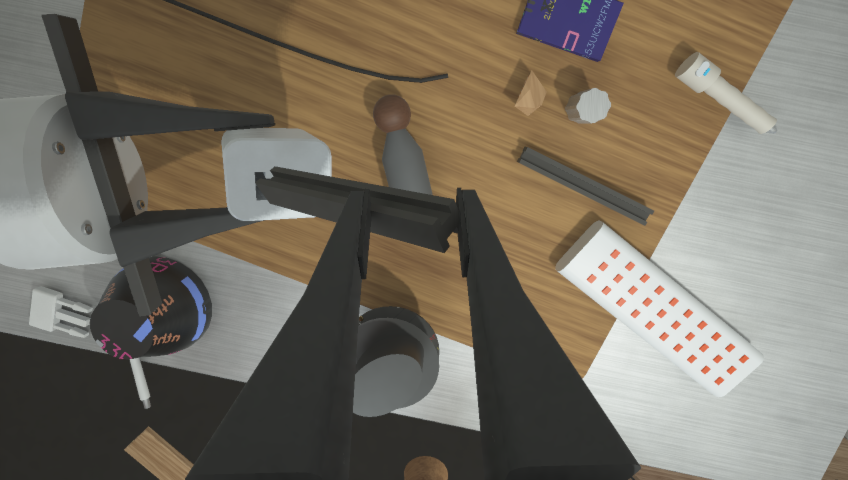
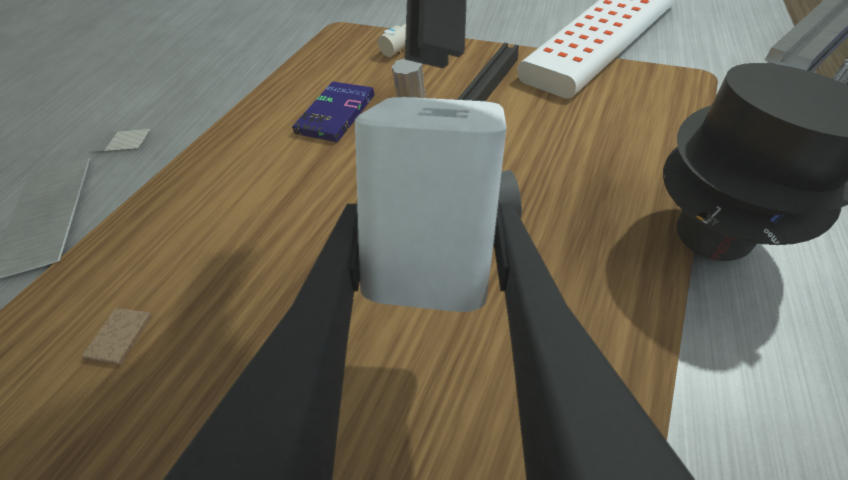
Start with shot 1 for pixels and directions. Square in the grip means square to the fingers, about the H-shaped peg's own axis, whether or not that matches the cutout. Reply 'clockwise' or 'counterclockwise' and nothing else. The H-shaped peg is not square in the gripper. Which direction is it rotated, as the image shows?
counterclockwise
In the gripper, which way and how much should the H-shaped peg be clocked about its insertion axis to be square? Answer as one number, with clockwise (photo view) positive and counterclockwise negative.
29°
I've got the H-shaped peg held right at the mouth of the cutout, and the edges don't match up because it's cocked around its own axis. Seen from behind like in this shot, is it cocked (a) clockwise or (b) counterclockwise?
b
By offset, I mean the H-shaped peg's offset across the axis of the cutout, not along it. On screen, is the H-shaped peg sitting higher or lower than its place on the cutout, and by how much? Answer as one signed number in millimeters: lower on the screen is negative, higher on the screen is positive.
+3.0 mm
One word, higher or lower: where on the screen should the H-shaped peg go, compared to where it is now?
lower
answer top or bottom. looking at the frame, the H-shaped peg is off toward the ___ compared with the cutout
top
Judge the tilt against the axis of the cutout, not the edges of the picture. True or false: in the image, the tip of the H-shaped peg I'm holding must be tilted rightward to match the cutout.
True
